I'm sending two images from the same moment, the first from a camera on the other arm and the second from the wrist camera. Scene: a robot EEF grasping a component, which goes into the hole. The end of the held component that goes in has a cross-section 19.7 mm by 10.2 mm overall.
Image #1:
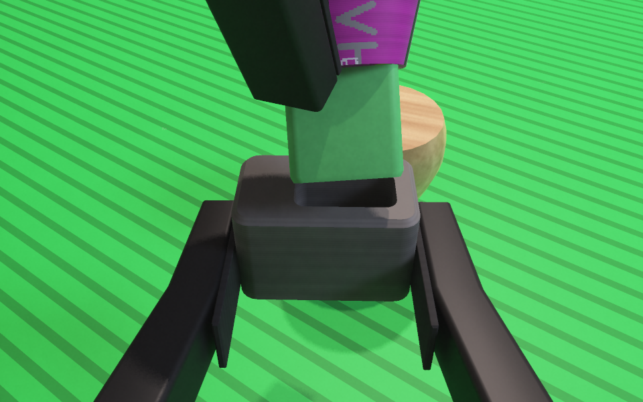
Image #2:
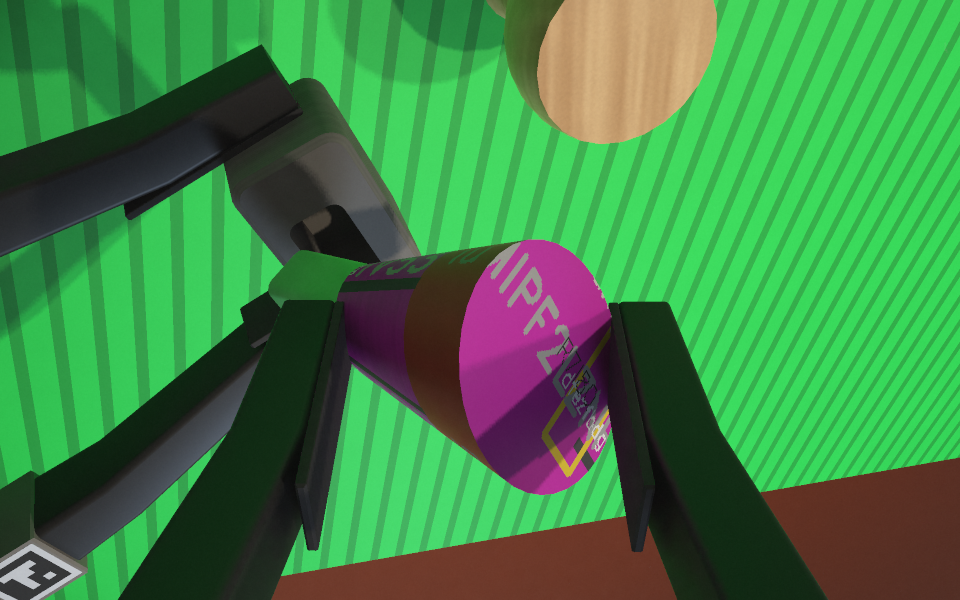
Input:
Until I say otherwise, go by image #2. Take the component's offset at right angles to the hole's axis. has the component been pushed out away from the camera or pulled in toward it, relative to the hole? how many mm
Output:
pushed out away from the camera, 2.0 mm
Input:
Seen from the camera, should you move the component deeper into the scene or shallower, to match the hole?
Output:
Shallower
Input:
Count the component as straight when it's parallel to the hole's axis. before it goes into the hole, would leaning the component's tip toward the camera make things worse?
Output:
no
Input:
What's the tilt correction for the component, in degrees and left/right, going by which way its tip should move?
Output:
32° right
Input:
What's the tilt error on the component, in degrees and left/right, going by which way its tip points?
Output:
32° left
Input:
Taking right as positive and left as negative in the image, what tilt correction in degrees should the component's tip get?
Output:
32°
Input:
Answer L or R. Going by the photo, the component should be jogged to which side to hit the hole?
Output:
R
